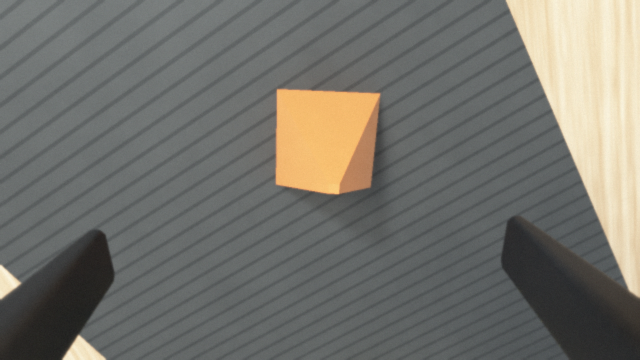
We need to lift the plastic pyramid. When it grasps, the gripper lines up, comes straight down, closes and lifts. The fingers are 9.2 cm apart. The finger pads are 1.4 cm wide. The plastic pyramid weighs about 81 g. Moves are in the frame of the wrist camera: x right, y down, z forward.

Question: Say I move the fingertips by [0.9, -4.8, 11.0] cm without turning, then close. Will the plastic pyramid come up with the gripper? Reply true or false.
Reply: false

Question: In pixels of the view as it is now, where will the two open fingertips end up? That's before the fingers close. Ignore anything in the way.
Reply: [236, 115] and [428, 110]
